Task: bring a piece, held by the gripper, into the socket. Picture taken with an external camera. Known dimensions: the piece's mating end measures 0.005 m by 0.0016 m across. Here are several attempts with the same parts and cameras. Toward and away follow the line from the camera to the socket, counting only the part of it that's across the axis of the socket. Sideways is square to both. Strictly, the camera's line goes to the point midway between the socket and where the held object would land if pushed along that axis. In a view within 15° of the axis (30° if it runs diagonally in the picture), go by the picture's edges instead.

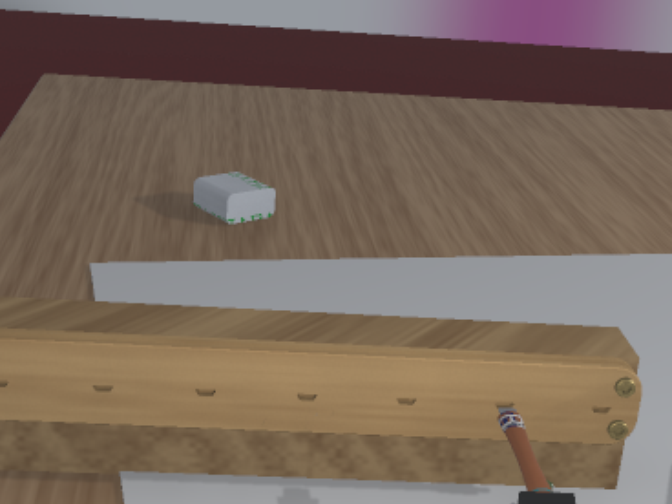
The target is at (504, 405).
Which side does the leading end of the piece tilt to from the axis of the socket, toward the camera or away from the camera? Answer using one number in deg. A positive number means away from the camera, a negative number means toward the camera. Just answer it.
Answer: 0
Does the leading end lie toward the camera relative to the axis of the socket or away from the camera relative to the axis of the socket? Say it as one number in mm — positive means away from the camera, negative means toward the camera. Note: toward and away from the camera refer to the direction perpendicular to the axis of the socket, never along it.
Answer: 0.0
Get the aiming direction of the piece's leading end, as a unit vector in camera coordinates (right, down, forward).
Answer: [-0.07, -0.32, 0.95]

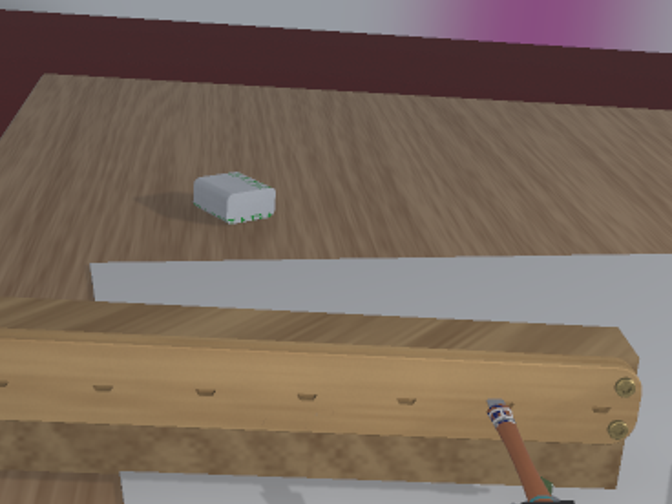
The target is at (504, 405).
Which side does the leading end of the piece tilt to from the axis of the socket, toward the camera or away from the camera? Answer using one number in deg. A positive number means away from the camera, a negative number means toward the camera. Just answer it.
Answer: -9
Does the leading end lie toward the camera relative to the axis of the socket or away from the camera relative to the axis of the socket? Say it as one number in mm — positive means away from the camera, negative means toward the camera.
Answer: -2.8
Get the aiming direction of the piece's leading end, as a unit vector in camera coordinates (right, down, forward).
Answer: [-0.16, -0.43, 0.89]

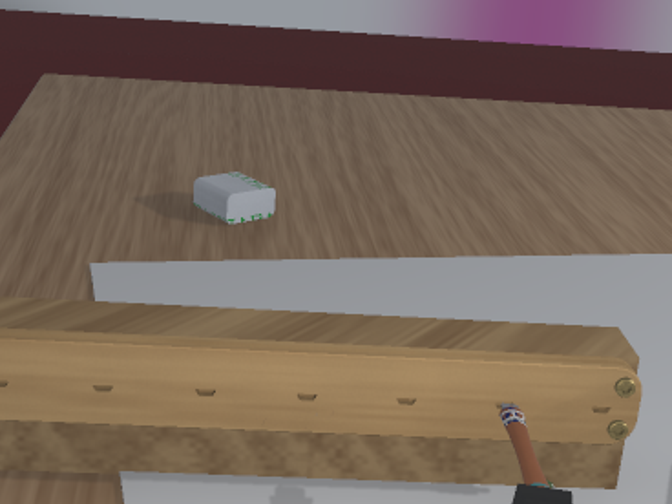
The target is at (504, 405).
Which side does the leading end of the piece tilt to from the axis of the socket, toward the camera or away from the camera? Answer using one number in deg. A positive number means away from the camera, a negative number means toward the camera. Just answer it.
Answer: 1
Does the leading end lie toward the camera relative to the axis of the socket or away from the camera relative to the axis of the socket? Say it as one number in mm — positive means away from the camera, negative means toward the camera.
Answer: -0.7
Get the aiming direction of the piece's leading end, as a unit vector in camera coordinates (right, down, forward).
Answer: [-0.04, -0.31, 0.95]

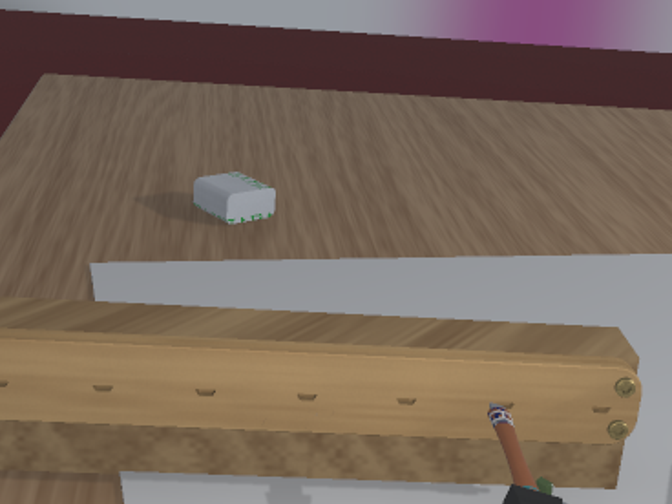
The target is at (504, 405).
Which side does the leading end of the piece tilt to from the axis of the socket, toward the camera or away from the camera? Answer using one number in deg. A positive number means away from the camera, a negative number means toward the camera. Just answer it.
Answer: -1
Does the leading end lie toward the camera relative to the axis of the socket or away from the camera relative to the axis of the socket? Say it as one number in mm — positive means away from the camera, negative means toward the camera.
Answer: -1.2
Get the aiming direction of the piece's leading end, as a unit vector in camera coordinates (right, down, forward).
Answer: [-0.06, -0.33, 0.94]

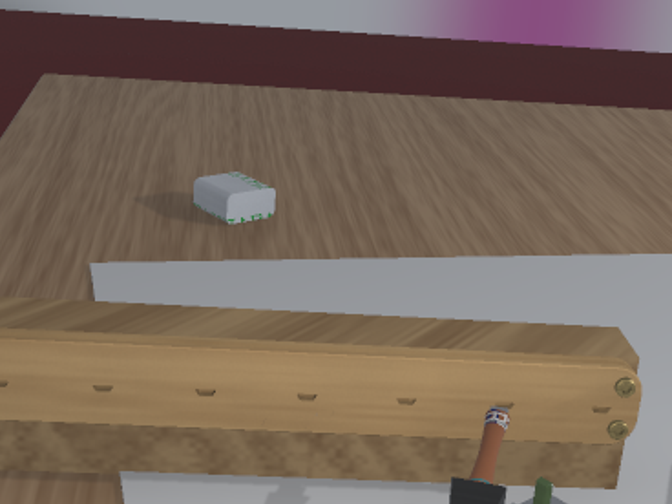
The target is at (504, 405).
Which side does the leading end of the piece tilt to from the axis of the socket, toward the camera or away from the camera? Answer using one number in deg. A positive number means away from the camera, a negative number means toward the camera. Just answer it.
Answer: 9
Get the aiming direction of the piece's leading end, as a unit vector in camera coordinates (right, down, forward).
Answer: [0.24, -0.27, 0.93]

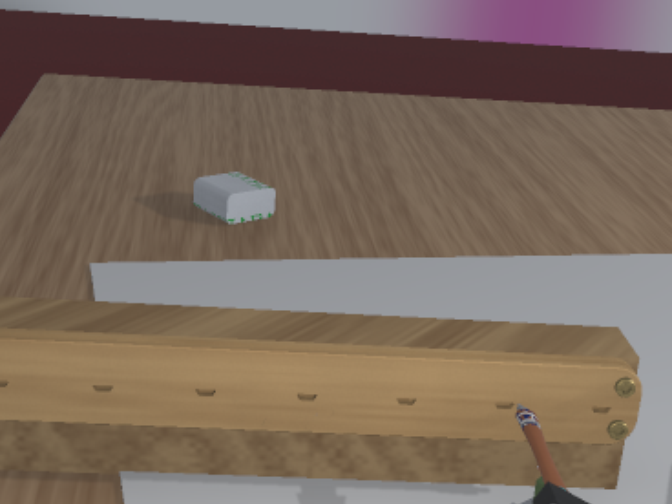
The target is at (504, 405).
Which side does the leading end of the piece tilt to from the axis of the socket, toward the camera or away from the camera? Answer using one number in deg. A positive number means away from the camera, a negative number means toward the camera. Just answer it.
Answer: 0
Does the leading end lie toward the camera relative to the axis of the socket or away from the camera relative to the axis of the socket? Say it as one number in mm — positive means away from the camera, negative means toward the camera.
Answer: 2.9
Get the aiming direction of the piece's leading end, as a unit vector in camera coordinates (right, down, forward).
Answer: [-0.06, -0.32, 0.94]

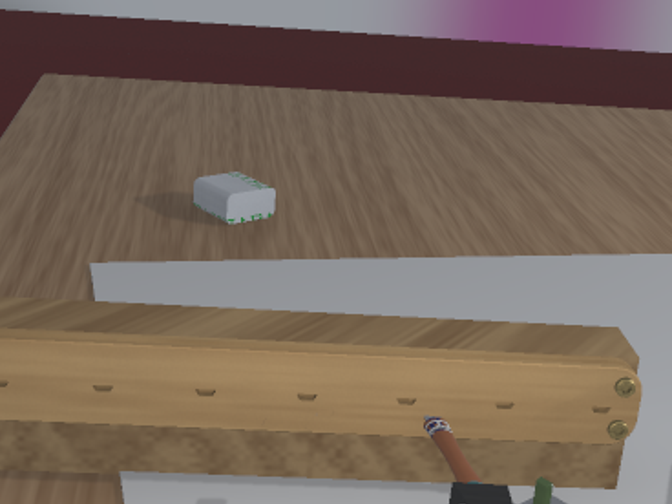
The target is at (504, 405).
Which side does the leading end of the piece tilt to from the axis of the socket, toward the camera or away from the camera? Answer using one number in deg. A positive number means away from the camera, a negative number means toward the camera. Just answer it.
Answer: 4
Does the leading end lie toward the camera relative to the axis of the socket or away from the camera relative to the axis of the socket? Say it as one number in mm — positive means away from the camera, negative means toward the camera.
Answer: -8.7
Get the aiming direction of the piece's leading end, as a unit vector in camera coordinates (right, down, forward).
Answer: [-0.16, -0.21, 0.96]

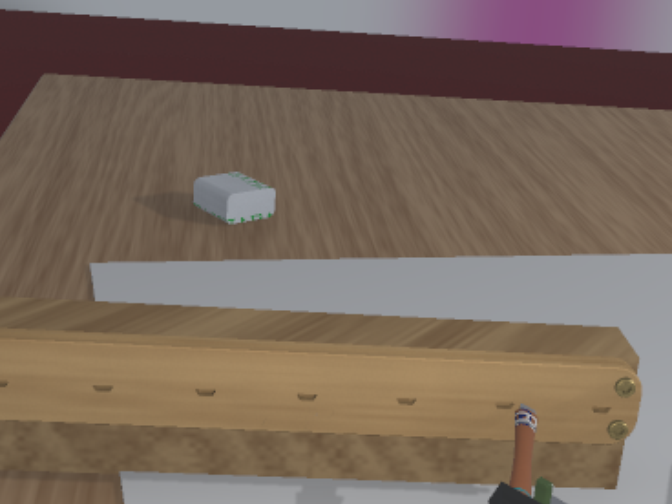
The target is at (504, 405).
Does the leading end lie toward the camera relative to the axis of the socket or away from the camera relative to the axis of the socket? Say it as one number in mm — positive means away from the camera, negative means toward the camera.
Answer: 3.1
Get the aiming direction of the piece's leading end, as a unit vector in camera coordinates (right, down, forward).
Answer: [0.19, -0.34, 0.92]
